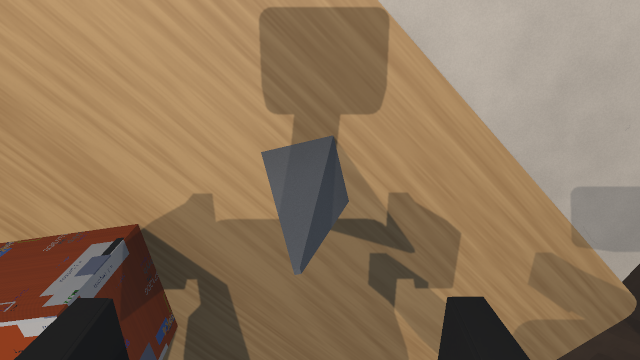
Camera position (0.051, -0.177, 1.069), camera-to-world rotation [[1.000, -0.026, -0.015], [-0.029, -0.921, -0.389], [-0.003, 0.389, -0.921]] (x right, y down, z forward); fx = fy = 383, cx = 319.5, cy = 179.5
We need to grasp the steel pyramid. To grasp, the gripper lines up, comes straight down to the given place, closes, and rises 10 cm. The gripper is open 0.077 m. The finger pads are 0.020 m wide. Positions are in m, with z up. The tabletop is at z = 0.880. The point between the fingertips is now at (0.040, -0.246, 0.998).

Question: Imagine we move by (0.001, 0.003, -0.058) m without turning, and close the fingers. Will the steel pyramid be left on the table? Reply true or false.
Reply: false

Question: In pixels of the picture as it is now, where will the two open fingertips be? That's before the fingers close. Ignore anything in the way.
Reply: (196, 209) and (401, 208)

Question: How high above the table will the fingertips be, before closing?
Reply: 0.060 m
